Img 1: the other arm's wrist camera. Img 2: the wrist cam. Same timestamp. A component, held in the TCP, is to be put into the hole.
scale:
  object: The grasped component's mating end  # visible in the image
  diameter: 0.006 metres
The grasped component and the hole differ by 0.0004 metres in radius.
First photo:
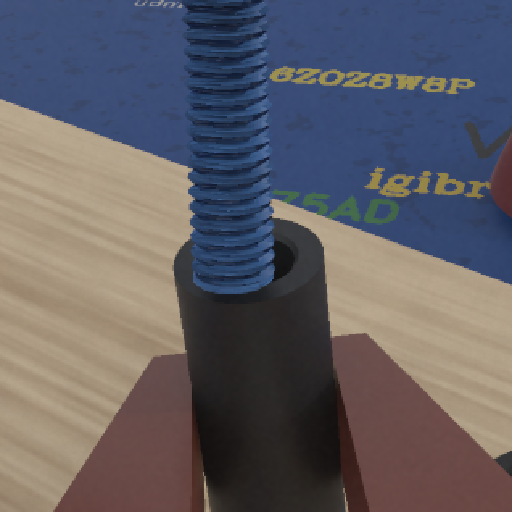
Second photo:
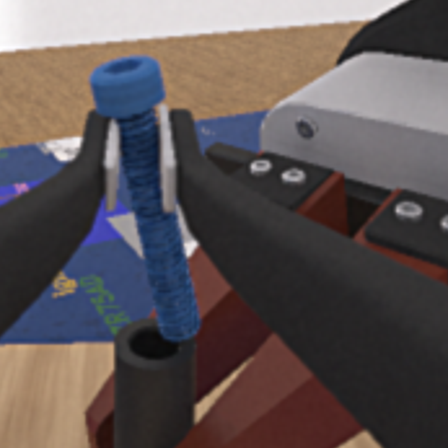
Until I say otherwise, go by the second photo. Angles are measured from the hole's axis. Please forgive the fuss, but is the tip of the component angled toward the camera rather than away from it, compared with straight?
No
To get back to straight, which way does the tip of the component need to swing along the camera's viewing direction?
Toward the camera
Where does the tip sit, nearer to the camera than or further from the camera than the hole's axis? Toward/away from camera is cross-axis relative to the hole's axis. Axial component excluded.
Further
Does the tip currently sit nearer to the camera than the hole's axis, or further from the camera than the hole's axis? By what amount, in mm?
Further, 2.0 mm
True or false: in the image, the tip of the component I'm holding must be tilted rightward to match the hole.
False
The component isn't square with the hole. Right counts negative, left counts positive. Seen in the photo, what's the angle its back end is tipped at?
11.5°
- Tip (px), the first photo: [233, 278]
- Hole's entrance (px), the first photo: [248, 258]
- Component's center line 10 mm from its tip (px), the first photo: [229, 145]
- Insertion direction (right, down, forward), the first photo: [0.05, 0.87, 0.49]
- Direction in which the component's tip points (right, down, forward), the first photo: [-0.01, 0.96, 0.29]
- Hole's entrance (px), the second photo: [154, 342]
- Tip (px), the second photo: [180, 326]
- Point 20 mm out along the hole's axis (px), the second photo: [154, 199]
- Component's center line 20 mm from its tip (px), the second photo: [151, 195]
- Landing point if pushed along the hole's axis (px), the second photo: [180, 333]
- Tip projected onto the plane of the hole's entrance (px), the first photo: [235, 290]
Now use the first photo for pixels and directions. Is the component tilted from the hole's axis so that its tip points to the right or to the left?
Left
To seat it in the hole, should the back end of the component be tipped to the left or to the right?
left
